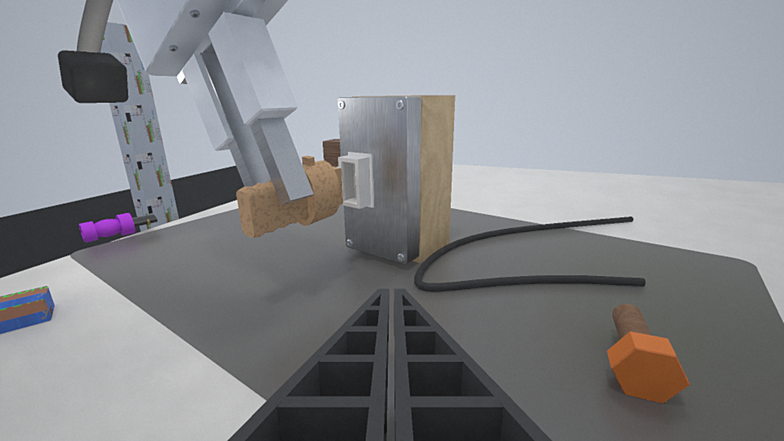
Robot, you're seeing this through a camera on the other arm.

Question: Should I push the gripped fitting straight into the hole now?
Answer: Not yet. Roll the gripped fitting 2.7 deg counterclockwise, as seen from its rear end. Shift the gripped fitting 0.8 mm down in the image and 3.0 mm closer to the camera. Then guide it straight in.
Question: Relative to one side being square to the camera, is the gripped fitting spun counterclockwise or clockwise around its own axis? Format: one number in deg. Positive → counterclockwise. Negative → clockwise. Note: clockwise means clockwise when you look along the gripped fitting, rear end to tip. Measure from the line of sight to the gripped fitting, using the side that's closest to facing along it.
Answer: -22.3
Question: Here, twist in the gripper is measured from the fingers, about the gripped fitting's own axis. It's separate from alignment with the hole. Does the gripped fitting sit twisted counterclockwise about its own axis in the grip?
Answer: no
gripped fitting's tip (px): [337, 185]
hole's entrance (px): [349, 183]
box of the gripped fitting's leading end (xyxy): [331, 166, 343, 203]
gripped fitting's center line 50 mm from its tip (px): [281, 202]
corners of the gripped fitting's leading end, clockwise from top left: [331, 166], [341, 168], [343, 203], [333, 200]
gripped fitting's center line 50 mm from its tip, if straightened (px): [281, 200]
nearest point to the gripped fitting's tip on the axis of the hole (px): [340, 185]
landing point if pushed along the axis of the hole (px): [345, 182]
